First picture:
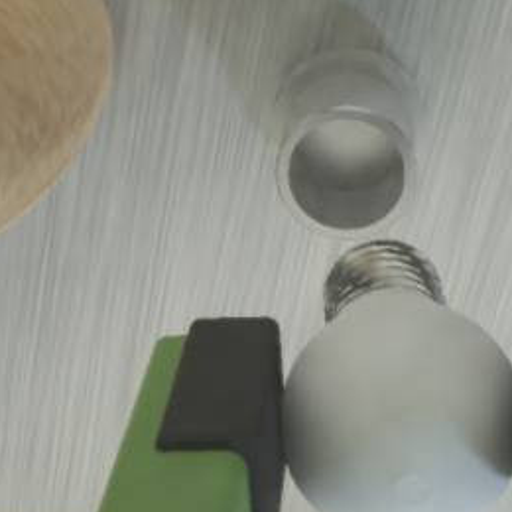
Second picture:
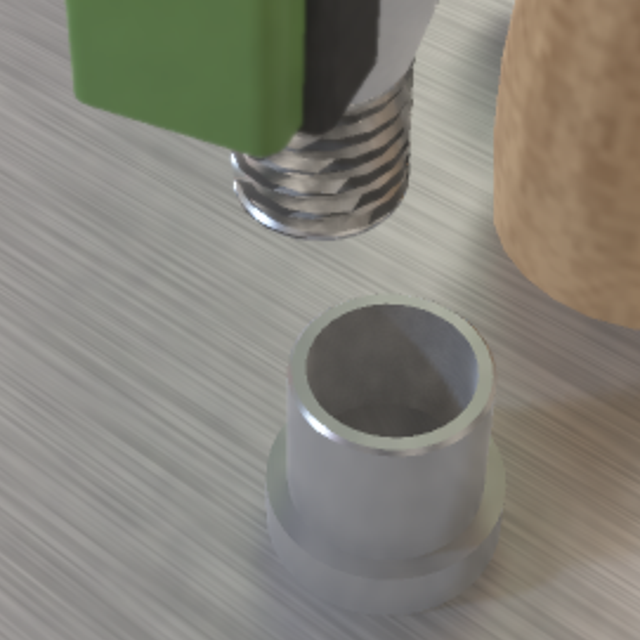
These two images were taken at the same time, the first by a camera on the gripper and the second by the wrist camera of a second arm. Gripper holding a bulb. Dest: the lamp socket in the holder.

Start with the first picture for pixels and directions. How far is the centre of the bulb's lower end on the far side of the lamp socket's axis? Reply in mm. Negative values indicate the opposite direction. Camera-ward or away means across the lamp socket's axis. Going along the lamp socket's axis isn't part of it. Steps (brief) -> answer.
The first picture: leading end at (382, 291), lamp socket at (346, 175)
The second picture: leading end at (321, 179), lamp socket at (392, 367)
Let g be the gap along the axis, d the offset away from the first picture's camera, and s the offset to the right in the first picture
s ≈ 4.9 mm
In the first picture it looks 12.9 mm out along the axis: 0.35 g + 0.94 d - 0.04 s = 12.9
In the second picture it looks 13.9 mm out along the axis: 0.66 g + 0.29 d - 0.7 s = 13.9
Solving: g = 24.1 mm, d = 5.0 mm
So: 5.0

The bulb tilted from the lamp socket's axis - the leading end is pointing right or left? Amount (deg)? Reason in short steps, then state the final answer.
Leading end at (382, 291)
30 mm back along its center line: (403, 426)
If it were straight, that would be at (381, 426)
The difference has a component of 21.9 px right
At about 10.46 px/mm, that's 21.9 / 10.46 = 2.1 mm
Its back end leans asin(2.1 / 30) = 4° that way, so its leading end points left
So: 4° left

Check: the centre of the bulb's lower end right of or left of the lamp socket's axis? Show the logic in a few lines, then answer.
Leading end at (382, 291), lamp socket at (346, 175)
Gap along the axis ≈ 24.2 mm
Pushed straight in, it lands at (382, 212)
Its miss has a component of 37.2 px right
Scale that way ≈ 7.66 px/mm
Offset = 37.2 / 7.66 = 4.9 mm
So: Right

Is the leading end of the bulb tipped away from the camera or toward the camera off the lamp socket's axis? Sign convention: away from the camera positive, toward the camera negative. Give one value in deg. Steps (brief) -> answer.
Leading end at (382, 291)
30 mm back along its center line: (403, 426)
If it were straight, that would be at (381, 426)
The difference has a component of 0.1 px toward the camera
At about 8.97 px/mm, that's 0.1 / 8.97 = 0.0 mm
Its back end leans asin(0.0 / 30) = 0° that way
So: 0

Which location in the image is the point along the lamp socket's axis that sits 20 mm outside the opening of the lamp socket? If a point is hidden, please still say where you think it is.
(342, 236)

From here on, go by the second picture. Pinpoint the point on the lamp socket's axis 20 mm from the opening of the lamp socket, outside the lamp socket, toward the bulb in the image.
(402, 201)

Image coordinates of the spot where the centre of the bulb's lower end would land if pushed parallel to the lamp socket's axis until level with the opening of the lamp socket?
(318, 386)

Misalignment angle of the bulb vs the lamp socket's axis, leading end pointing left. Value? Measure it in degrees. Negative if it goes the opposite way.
-2
